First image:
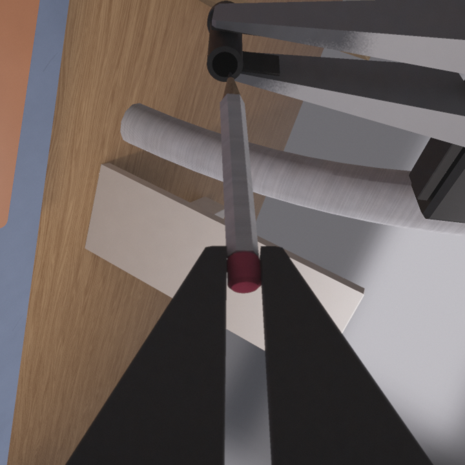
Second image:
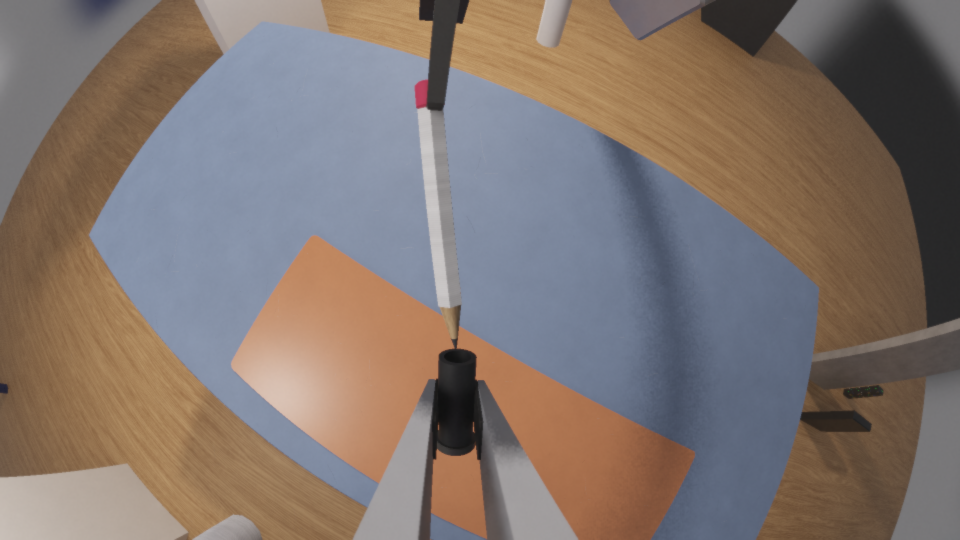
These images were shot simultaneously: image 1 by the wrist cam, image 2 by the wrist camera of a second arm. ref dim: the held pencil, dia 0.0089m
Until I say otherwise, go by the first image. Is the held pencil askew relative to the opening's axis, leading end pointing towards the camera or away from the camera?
Towards

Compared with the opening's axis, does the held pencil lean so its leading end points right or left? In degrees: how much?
Left, 3 degrees

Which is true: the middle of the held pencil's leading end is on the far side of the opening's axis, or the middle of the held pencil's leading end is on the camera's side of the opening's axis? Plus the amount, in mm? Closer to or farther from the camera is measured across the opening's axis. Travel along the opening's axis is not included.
Far side, 1 mm

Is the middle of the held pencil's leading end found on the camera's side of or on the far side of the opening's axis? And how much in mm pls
Far side, 1 mm
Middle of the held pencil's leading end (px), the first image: (230, 73)
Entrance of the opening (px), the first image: (224, 64)
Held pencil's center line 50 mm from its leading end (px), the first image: (237, 173)
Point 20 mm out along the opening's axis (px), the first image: (224, 91)
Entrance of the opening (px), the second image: (457, 356)
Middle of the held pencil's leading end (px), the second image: (455, 347)
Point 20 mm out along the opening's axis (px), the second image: (459, 304)
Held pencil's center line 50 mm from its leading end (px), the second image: (439, 203)
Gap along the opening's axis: 5 mm
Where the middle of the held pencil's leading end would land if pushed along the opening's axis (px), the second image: (455, 359)
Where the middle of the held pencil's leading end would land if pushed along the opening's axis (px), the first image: (230, 67)
